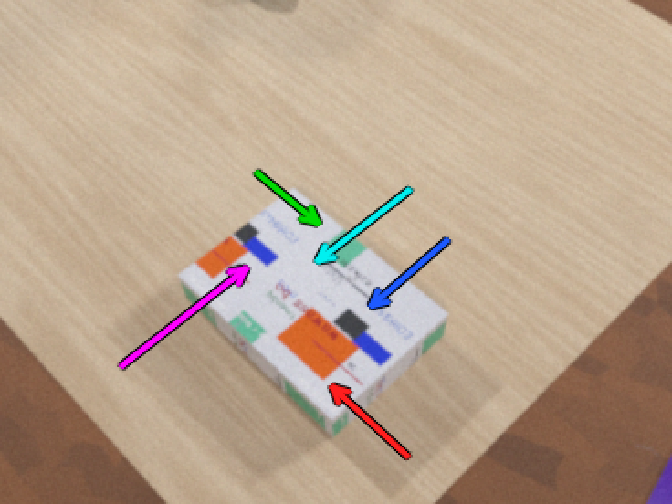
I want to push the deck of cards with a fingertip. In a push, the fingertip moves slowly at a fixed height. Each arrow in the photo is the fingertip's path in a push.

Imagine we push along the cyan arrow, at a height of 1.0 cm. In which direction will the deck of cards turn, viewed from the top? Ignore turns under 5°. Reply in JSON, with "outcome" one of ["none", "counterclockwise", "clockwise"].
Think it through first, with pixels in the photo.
The push goes from (409, 190) to (318, 260).
In the photo, it goes mostly left.
The center of mass is at (312, 305).
The push's line passes above the center of mass.
Pushing left, above the center of mass, turns it counterclockwise.
Answer: {"outcome": "counterclockwise"}
